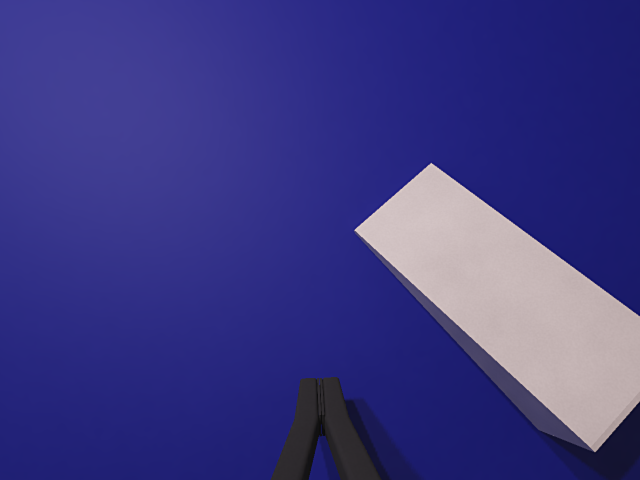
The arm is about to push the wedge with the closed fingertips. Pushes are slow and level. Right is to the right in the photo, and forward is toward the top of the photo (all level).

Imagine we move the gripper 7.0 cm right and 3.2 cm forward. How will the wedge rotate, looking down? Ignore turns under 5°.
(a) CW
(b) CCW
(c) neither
a
